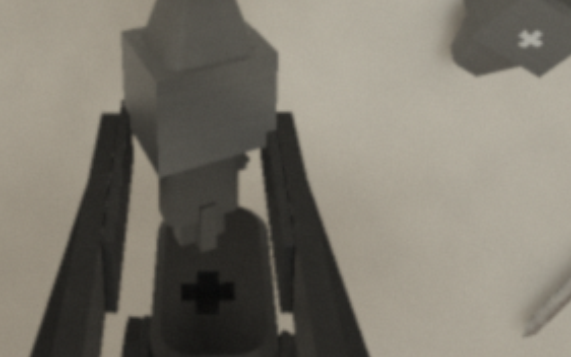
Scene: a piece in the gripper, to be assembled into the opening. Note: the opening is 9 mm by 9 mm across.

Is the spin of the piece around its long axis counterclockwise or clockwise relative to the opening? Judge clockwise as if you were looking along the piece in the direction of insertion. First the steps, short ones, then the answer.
Across its tip, its midline runs from (177, 241) to (220, 227)
Matched to the opening, that would run from (175, 234) to (222, 234)
So it's rolled about 24° counterclockwise
Answer: counterclockwise

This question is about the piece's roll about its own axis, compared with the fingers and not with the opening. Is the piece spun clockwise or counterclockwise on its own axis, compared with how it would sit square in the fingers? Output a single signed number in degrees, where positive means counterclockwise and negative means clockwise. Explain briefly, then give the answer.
Across its tip, its midline runs from (177, 241) to (220, 227)
Square in the fingers, that would run from (175, 234) to (222, 234)
So it's rolled about 23° counterclockwise
Answer: 23

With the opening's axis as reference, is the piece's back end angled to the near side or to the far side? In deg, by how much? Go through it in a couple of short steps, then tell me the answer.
Tip at (199, 234)
30 mm back along its center line: (197, 80)
If it were straight, that would be at (192, 79)
The difference has a component of 0.5 px to the near side
At about 3.61 px/mm, that's 0.5 / 3.61 = 0.1 mm
Its back end leans asin(0.1 / 30) = 0° that way
Answer: 0°

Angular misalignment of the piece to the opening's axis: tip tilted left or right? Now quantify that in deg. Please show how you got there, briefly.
Tip at (199, 234)
30 mm back along its center line: (197, 80)
If it were straight, that would be at (192, 79)
The difference has a component of 5.1 px right
At about 6.49 px/mm, that's 5.1 / 6.49 = 0.8 mm
Its back end leans asin(0.8 / 30) = 2° that way, so its tip points left
Answer: left, 2°

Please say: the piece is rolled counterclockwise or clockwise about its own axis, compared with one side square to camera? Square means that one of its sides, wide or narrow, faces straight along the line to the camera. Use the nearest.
counterclockwise

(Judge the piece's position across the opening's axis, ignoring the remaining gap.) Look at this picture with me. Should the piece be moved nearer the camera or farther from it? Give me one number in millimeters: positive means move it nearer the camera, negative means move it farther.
+3.0 mm

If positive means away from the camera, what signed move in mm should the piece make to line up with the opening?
-3.0 mm

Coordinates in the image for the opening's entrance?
(207, 290)

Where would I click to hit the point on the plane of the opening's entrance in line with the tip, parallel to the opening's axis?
(201, 276)

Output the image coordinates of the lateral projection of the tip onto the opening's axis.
(206, 247)
